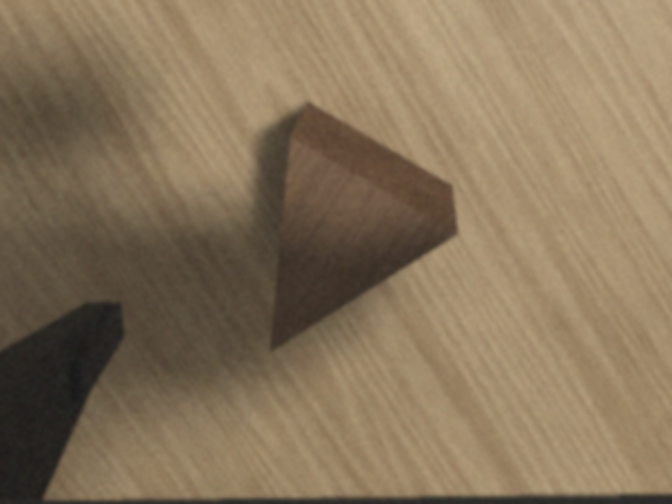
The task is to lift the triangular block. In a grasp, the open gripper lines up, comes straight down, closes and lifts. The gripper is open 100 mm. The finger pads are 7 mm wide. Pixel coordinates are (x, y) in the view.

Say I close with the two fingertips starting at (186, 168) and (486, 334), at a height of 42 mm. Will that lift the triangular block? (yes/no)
no
